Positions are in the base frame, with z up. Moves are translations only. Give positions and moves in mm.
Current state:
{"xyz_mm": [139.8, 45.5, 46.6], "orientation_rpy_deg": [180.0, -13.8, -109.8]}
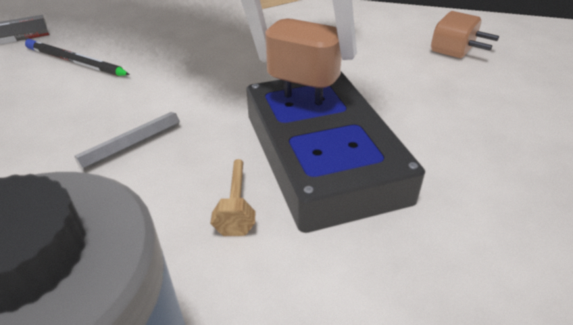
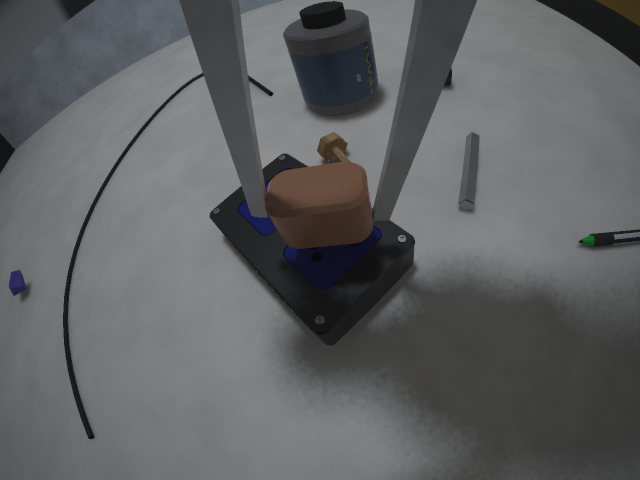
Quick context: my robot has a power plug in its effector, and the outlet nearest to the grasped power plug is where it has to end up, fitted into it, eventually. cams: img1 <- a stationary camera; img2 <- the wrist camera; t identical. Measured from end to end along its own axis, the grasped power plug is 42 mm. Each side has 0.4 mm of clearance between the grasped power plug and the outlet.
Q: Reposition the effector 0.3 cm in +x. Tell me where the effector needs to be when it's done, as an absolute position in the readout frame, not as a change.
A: [142.8, 45.5, 46.6]
